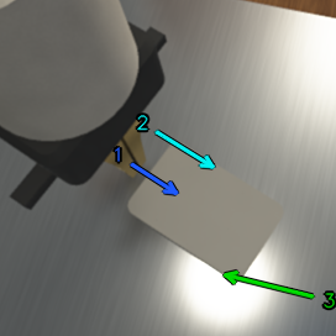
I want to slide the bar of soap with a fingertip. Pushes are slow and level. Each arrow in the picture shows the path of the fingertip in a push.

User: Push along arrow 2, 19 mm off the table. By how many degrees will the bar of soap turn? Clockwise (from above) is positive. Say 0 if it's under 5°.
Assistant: 19
